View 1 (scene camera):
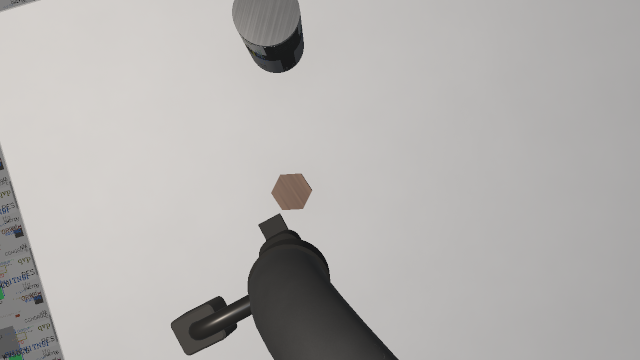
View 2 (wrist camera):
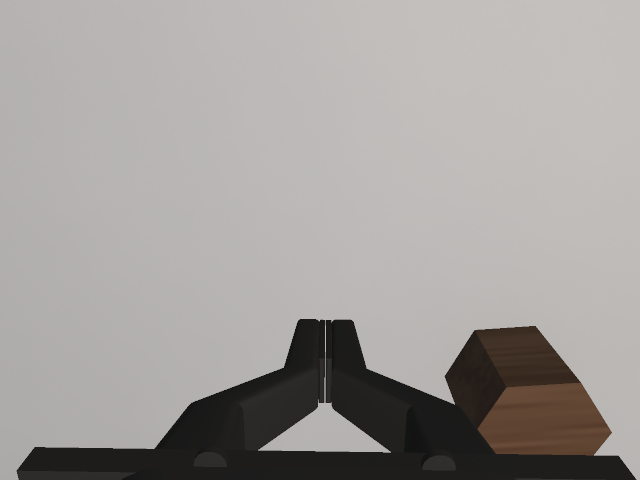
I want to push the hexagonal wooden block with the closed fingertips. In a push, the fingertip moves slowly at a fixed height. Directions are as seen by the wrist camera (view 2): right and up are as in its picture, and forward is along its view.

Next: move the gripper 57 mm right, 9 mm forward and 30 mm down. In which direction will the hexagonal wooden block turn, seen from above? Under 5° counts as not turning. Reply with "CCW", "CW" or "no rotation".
CCW

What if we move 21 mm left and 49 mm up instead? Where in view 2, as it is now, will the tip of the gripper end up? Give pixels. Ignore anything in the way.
(246, 156)

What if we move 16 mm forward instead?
(324, 328)

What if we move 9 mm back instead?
(325, 346)
